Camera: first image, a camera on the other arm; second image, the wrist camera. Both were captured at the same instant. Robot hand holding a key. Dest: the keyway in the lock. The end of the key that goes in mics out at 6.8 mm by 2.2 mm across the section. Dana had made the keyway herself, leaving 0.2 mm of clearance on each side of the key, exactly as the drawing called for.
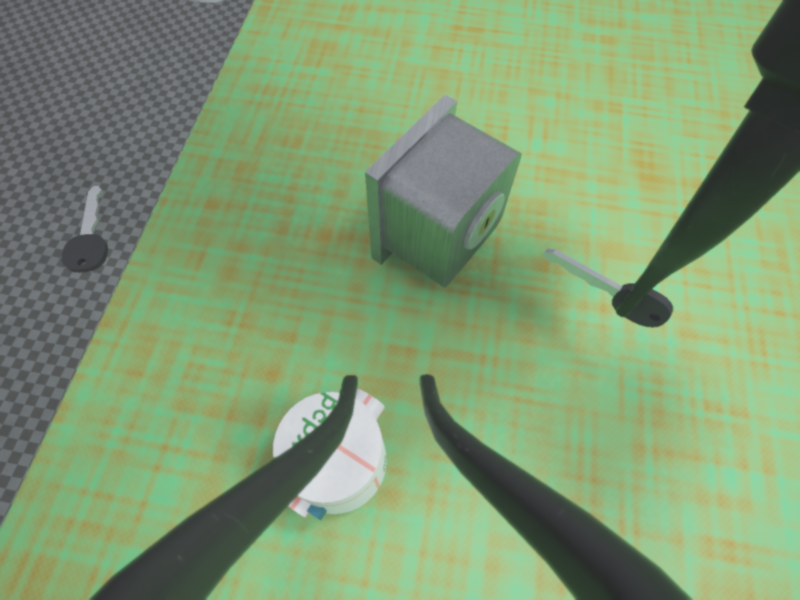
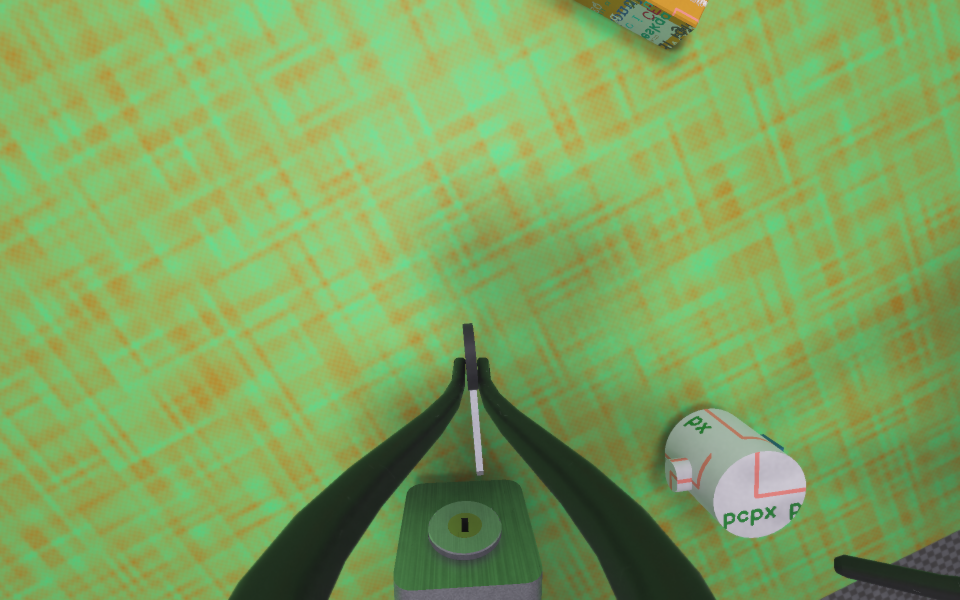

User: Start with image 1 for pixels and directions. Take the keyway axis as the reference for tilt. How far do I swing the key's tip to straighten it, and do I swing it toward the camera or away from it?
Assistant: 4°, away from the camera
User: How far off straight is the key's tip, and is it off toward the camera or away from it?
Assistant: 4°, toward the camera
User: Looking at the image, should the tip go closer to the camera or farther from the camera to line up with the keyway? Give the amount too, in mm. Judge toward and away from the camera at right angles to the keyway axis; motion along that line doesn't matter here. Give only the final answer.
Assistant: Farther, 11.9 mm
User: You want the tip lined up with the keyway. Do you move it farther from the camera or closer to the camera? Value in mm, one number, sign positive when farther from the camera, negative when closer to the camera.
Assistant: 11.9
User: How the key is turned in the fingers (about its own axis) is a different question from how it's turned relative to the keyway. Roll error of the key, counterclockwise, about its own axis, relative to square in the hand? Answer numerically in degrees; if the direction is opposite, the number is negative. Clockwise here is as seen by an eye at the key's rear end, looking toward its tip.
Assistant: 2
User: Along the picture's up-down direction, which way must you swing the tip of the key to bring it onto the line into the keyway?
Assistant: Upward
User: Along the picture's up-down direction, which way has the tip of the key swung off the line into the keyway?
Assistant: Downward
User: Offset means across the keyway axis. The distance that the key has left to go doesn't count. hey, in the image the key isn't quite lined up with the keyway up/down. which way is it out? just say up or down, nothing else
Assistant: up
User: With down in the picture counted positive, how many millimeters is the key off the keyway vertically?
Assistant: -2.2 mm
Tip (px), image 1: (544, 251)
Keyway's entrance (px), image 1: (486, 222)
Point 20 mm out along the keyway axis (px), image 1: (526, 247)
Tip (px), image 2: (479, 473)
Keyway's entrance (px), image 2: (464, 524)
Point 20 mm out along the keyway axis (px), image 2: (464, 476)
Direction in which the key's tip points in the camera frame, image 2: [0.08, 0.99, 0.15]
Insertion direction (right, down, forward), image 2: [0.00, 0.98, 0.18]
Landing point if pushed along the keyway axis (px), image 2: (480, 547)
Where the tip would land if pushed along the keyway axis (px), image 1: (484, 214)
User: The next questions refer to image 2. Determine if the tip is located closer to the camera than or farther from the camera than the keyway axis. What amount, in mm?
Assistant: Closer, 10.8 mm
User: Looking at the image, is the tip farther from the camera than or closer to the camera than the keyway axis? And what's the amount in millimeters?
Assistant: Closer, 10.8 mm
